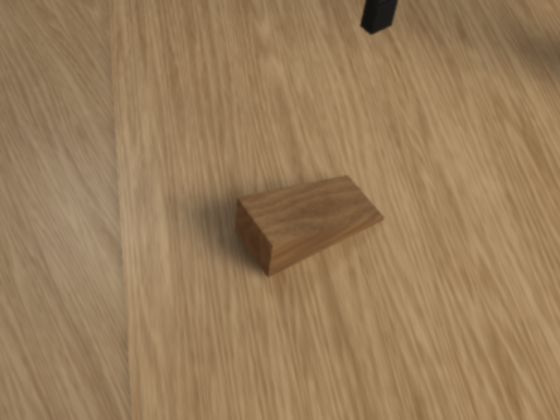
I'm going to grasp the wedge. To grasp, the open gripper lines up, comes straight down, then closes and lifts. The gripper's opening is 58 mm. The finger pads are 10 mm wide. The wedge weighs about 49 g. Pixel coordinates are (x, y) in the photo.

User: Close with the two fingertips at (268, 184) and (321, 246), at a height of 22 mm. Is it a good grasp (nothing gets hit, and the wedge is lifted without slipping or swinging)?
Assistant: Yes
